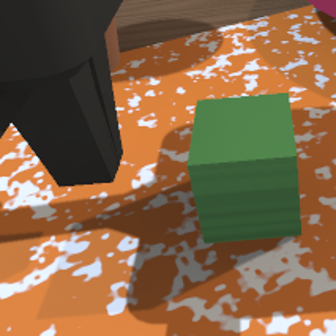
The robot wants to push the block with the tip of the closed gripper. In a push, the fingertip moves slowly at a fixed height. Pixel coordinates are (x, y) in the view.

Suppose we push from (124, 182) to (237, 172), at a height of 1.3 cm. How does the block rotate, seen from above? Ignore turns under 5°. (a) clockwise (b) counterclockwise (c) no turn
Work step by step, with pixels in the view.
In the view, it goes mostly right.
The center of mass is at (247, 165). Projected to the push's height, it's at (248, 171).
The push's line passes through the center of mass.
Pushing right, through the center of mass, slides it with almost no turn.
Answer: c
